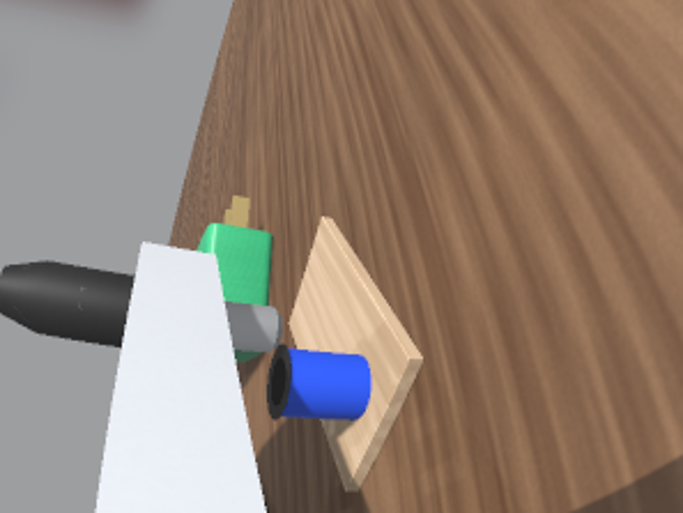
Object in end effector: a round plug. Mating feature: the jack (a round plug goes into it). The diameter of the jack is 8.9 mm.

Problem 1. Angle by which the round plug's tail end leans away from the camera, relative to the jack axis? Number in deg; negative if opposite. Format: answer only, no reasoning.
0
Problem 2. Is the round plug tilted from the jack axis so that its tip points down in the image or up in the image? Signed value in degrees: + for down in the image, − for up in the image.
-1
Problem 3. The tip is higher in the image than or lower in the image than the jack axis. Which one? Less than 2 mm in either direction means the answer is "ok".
Higher
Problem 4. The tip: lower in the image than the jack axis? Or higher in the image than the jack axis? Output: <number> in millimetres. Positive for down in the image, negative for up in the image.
-9.1
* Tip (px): [277, 330]
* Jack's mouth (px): [278, 381]
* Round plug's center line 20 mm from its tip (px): [163, 316]
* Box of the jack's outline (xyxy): [271, 357, 286, 406]
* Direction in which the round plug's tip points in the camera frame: [0.96, 0.17, 0.22]
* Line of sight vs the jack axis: 74 degrees
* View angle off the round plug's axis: 74 degrees
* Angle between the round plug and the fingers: 89 degrees
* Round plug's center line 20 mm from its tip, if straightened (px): [163, 314]
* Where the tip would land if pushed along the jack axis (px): [285, 331]
